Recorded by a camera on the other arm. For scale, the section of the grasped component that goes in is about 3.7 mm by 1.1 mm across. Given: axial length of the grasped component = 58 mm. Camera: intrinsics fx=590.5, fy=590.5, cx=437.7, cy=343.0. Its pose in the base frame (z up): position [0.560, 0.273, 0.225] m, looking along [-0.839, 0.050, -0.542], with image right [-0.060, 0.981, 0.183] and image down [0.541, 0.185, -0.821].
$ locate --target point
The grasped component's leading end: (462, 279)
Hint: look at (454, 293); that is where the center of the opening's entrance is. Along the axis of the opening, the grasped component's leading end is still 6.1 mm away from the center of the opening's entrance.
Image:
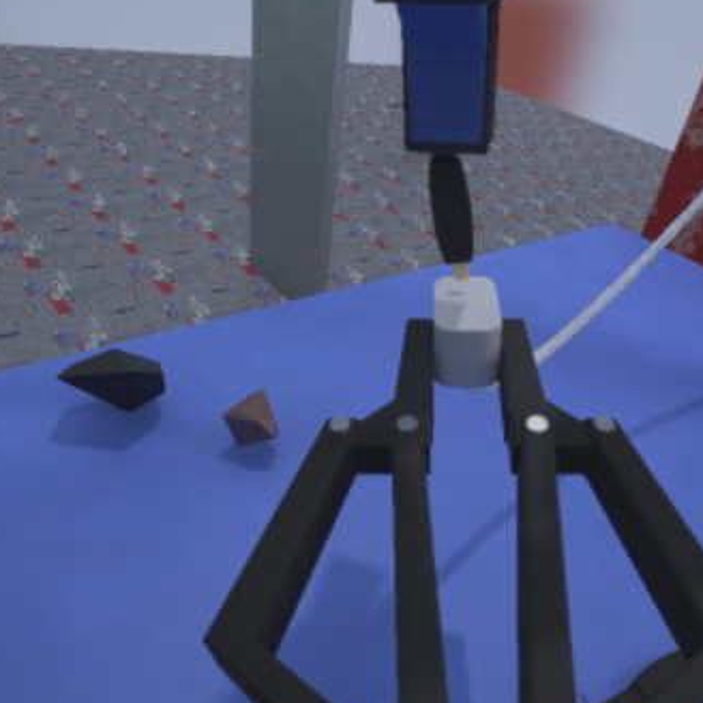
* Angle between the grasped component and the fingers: 9°
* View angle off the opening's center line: 62°
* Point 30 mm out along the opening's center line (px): (456, 187)
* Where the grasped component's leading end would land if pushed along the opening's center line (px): (461, 299)
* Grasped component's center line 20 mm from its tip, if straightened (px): (464, 207)

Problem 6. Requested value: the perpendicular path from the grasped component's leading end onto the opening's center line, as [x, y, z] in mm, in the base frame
[-3.1, -2.1, -0.4]

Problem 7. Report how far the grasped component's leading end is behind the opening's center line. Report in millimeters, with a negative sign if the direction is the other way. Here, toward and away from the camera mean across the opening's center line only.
-3

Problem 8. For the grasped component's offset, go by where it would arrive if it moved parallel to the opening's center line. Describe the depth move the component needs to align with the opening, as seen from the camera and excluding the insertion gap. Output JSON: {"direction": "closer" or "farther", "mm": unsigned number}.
{"direction": "farther", "mm": 3}

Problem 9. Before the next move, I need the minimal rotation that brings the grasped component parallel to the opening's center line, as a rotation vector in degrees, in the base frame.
[-9, -1, 0]

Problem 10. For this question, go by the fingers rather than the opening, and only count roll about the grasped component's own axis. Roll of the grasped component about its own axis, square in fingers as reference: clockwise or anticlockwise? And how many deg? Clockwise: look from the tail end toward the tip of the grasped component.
Unclear from this view: probably between 58° clockwise and 14° anticlockwise. A closer look or another angle would help.

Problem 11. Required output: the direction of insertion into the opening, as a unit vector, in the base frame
[0.00, 0.18, -0.98]

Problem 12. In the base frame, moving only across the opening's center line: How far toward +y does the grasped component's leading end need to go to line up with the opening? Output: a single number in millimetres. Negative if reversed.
-2

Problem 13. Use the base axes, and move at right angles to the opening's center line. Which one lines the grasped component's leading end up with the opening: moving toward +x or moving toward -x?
-x

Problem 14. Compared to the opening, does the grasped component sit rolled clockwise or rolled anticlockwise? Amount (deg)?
Can't tell exactly from this view: probably between 66° clockwise and 6° anticlockwise. A closer look or another angle would help.

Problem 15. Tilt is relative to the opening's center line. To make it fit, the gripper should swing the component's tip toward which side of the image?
Left
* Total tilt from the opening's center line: 9°
